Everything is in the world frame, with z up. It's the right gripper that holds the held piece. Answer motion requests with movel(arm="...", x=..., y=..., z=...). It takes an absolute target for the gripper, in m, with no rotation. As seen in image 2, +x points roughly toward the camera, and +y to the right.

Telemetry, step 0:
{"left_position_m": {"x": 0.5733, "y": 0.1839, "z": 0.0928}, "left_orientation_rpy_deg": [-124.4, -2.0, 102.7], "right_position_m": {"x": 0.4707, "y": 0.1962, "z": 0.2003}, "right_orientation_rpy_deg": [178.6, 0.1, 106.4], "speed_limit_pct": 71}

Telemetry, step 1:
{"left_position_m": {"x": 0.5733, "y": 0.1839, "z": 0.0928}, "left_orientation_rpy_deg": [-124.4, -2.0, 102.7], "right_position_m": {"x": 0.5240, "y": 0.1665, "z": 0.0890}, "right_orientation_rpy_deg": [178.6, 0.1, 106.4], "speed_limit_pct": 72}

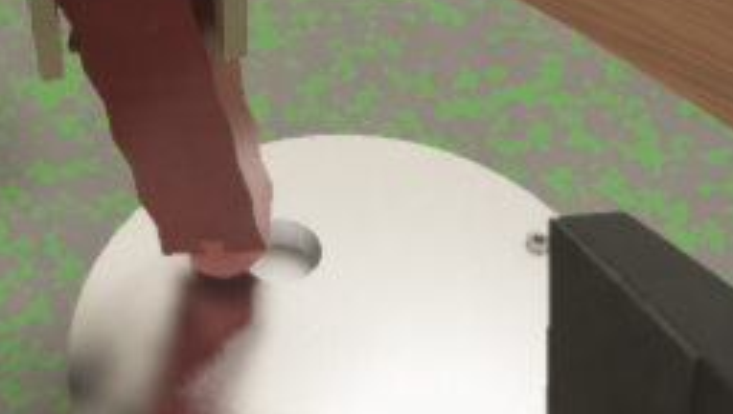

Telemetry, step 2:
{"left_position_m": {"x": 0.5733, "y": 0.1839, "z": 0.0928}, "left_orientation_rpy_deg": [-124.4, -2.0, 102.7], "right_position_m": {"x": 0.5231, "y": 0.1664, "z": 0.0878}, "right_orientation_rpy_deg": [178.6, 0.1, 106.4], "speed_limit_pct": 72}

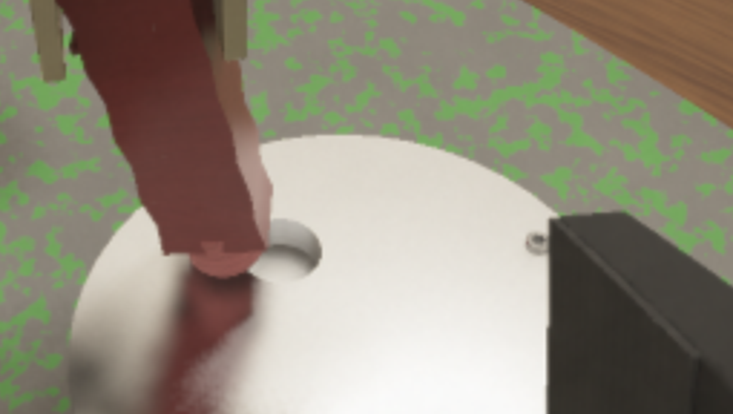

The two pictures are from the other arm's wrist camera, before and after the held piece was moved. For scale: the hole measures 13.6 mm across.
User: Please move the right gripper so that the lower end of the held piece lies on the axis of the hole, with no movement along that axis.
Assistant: movel(arm="right", x=0.5207, y=0.1750, z=0.0878)
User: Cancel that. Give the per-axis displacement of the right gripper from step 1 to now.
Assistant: {"x": -0.0009, "y": -0.0001, "z": -0.0012}
